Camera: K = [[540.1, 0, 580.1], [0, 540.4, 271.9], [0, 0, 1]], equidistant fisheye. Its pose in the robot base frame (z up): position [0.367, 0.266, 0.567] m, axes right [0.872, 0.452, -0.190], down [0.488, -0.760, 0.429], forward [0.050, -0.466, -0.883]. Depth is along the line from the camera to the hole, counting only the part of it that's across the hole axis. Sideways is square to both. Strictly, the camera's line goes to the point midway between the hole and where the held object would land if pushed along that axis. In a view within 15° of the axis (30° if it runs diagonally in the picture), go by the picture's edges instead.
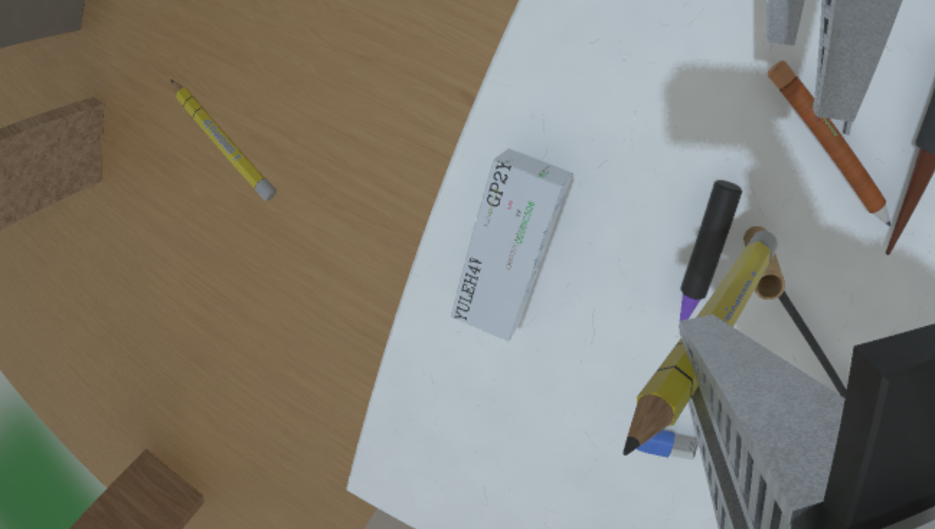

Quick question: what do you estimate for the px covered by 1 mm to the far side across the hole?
2.2
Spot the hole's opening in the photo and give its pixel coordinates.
[769, 286]
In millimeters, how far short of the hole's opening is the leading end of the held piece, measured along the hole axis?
10 mm
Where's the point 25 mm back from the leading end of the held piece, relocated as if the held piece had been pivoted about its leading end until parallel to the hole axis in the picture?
[774, 271]
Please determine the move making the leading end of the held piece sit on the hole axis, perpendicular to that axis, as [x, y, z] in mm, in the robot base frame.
[16.0, -17.0, 0.0]
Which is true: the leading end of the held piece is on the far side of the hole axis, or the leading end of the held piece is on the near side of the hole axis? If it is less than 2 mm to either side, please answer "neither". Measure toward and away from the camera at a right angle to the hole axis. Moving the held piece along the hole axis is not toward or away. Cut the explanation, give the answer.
Near side
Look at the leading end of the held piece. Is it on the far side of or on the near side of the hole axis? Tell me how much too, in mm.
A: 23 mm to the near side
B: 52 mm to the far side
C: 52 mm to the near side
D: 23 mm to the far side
A
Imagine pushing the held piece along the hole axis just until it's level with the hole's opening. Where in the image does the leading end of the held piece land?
[762, 233]
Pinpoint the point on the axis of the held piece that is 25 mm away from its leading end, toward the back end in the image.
[748, 268]
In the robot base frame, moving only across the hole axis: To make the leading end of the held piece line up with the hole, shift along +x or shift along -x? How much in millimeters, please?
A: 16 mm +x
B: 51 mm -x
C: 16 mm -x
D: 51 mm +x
A
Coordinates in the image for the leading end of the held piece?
[765, 242]
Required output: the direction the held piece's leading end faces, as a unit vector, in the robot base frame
[0.29, 0.17, -0.94]
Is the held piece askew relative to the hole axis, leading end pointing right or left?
Right
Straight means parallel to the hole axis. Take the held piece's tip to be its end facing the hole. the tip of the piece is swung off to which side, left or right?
right
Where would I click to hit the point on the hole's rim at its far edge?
[772, 297]
